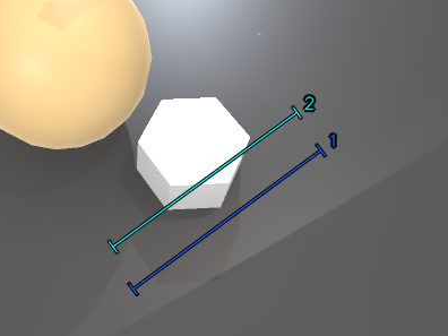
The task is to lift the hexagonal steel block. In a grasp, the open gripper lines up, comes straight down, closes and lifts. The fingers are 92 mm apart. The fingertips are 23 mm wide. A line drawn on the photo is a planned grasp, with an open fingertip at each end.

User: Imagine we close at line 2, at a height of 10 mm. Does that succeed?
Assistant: Yes.
